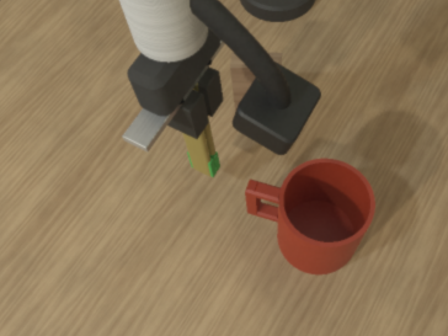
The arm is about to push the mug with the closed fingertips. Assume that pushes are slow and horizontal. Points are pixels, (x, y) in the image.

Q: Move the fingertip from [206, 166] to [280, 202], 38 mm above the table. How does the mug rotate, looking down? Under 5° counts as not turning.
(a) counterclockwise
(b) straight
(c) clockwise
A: b
